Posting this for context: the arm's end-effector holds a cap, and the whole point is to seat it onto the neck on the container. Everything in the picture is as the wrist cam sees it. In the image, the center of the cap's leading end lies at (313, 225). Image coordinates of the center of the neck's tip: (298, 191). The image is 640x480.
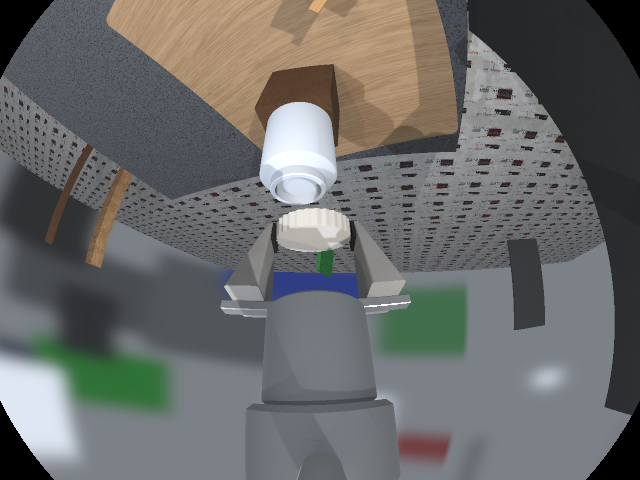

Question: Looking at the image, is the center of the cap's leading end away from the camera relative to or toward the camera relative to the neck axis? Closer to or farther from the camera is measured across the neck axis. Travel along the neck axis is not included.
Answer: toward

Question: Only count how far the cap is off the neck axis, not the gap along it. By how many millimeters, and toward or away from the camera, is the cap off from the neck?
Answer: 11.7 mm toward the camera.

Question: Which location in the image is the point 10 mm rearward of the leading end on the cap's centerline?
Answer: (313, 238)

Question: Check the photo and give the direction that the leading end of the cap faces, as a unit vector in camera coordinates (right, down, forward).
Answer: [-0.04, -0.93, 0.36]

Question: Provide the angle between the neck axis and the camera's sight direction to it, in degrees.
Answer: 57°

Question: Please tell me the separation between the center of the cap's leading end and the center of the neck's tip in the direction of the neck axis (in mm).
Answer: 38.9 mm

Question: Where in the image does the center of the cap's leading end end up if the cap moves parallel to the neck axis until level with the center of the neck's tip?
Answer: (312, 183)
